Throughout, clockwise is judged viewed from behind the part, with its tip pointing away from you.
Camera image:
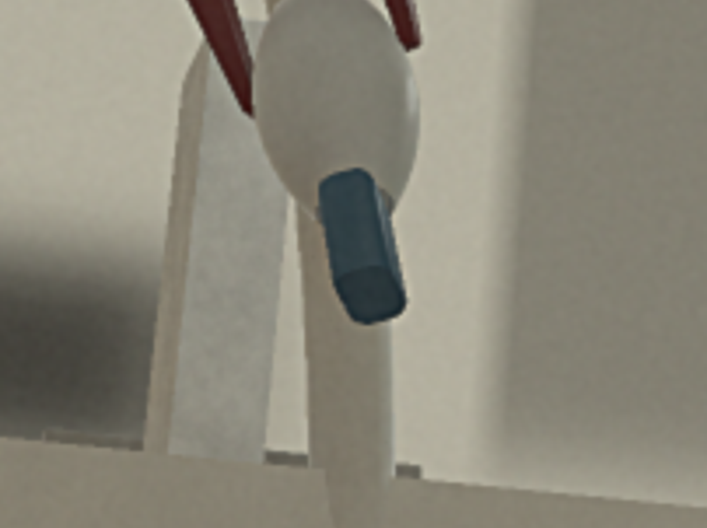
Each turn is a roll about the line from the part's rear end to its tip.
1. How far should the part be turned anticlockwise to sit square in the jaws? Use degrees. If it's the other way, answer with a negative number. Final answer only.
-8
